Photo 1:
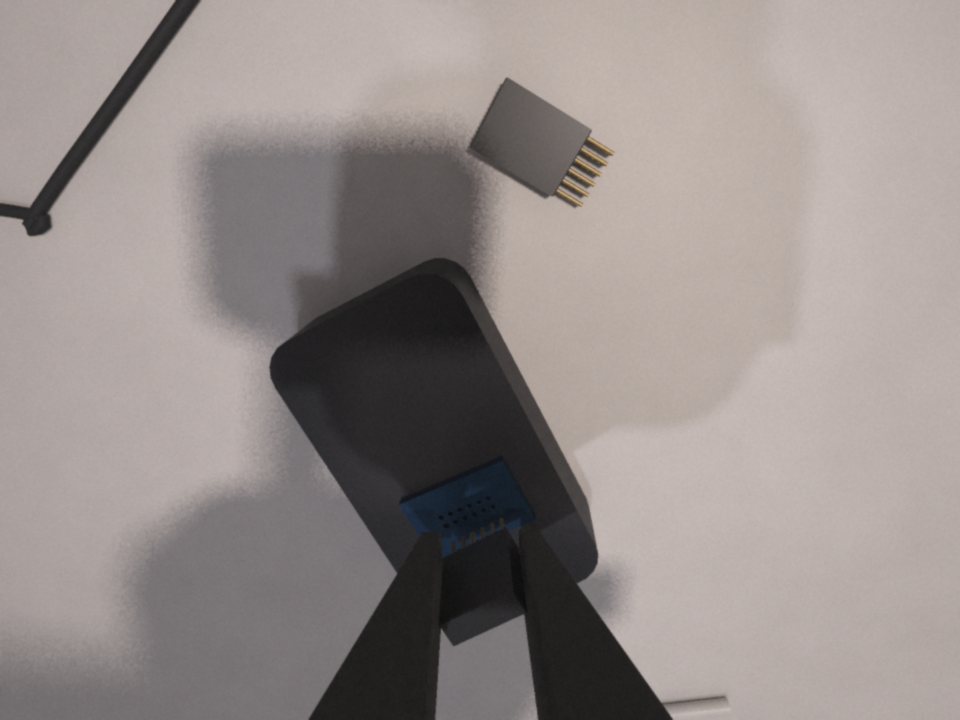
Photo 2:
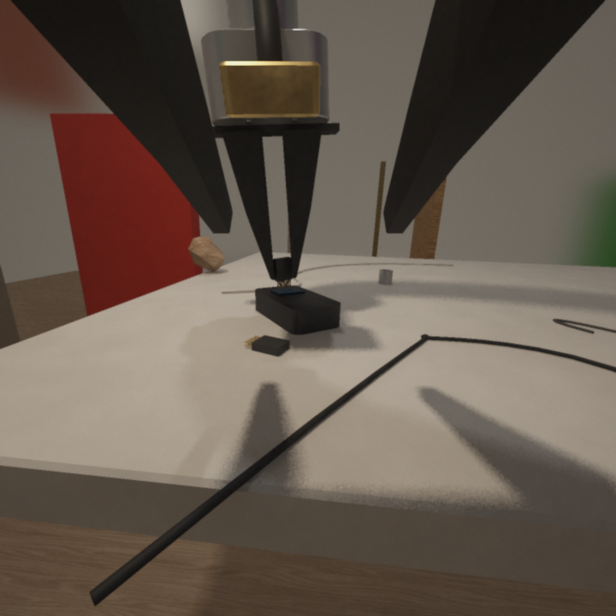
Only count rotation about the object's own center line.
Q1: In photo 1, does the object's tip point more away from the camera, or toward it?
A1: away
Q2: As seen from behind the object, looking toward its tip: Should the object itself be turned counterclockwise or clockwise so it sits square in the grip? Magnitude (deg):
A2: clockwise, 27°
